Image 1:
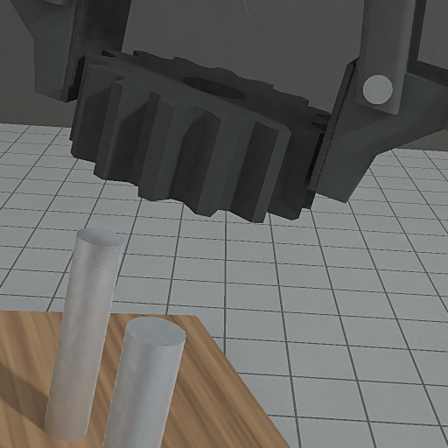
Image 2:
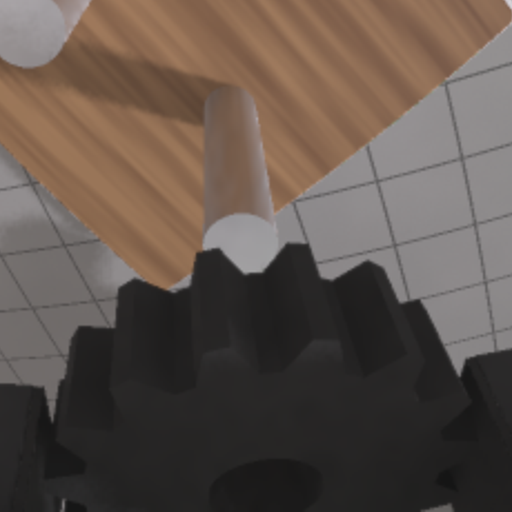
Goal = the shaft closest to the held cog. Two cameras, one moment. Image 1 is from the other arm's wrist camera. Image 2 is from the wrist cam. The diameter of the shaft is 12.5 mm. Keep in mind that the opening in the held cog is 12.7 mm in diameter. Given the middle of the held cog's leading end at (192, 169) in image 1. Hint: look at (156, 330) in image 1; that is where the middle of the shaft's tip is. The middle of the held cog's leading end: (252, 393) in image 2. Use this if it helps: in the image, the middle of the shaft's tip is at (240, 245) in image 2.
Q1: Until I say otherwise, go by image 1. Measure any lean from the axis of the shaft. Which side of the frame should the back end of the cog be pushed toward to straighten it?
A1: Left
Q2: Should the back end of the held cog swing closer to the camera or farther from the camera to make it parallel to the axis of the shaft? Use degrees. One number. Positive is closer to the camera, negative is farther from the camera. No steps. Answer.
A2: -2
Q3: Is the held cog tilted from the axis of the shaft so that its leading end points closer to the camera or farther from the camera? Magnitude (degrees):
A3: Farther, 2°
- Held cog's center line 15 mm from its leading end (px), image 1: (212, 94)
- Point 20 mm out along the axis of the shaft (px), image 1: (175, 242)
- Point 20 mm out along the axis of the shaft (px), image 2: (246, 319)
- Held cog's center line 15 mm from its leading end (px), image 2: (265, 484)
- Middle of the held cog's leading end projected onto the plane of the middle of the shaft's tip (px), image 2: (241, 245)
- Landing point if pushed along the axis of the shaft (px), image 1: (156, 331)
